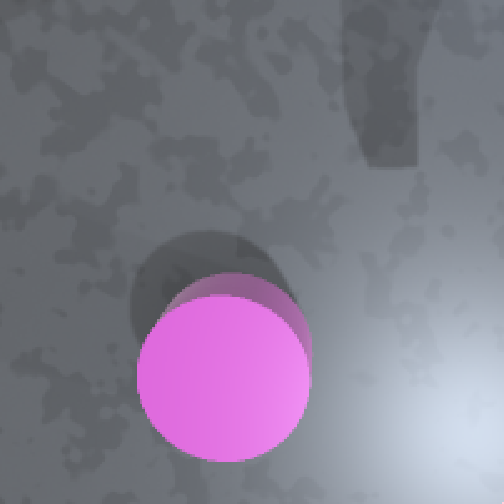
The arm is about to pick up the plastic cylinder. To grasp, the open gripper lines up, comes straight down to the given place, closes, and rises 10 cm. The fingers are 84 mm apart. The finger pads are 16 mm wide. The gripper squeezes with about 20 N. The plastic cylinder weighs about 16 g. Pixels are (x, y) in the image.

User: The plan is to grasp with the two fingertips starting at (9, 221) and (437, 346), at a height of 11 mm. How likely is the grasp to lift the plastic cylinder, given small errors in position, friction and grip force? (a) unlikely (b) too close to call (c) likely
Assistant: b
